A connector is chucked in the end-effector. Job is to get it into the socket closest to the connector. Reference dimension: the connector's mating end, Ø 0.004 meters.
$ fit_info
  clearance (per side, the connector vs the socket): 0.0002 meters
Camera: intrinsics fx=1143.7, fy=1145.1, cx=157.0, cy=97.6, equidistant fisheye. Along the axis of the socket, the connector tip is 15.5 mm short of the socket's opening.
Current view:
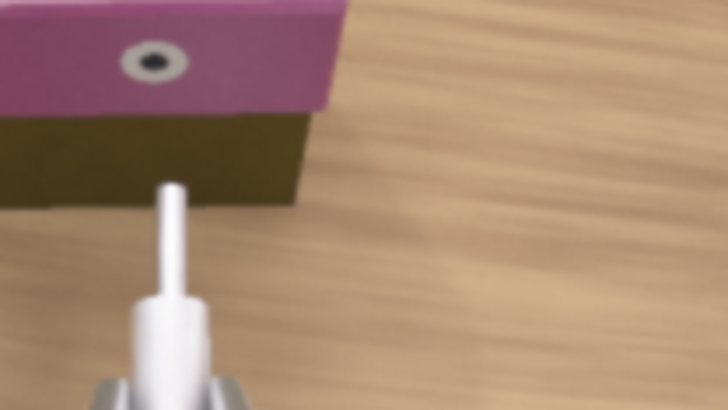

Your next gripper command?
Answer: Tilt the connector's tail end 5 degrees towards the camera, pivoting on its tip. Shift the connector 2.1 mm left and 8.5 mm towards the camera. Then slide it straight in.
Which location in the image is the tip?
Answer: [171, 187]
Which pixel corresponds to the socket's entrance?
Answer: [154, 62]
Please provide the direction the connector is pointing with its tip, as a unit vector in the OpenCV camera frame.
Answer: [0.01, -0.86, 0.50]
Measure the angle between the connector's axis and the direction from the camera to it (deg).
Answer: 64 degrees
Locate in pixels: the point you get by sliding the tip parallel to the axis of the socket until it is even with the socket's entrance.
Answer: [169, 96]
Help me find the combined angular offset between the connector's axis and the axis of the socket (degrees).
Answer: 5 degrees
